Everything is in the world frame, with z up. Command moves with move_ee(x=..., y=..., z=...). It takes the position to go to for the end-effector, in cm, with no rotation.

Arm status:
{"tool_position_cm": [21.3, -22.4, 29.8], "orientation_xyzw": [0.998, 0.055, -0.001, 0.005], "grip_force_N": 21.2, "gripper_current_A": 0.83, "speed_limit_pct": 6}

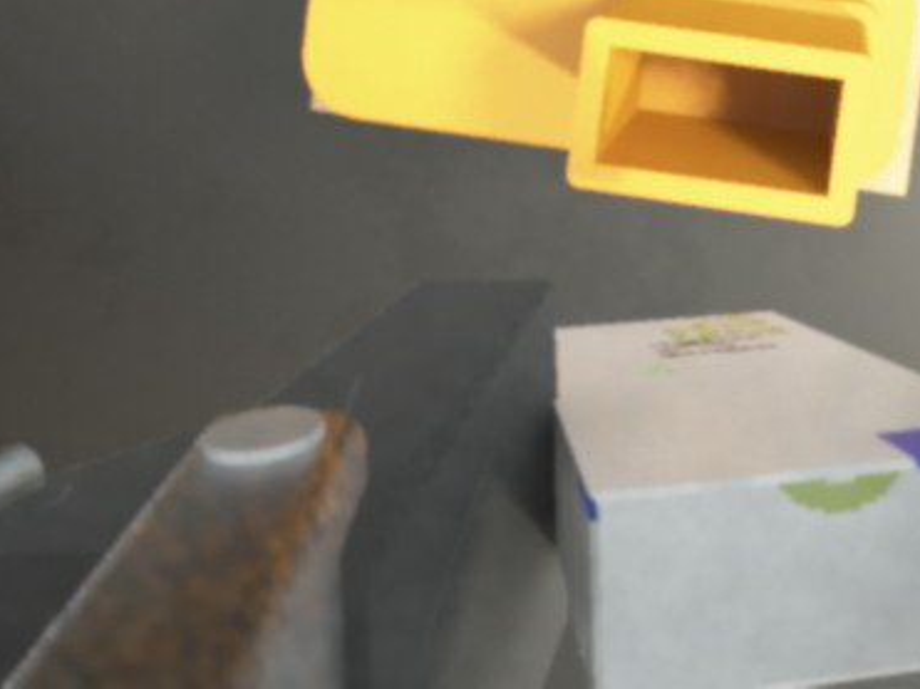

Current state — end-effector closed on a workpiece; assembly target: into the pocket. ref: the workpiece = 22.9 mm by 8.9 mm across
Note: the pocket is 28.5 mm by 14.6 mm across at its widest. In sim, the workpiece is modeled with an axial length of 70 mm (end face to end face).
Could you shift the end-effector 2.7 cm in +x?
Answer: move_ee(x=24.0, y=-22.4, z=29.8)
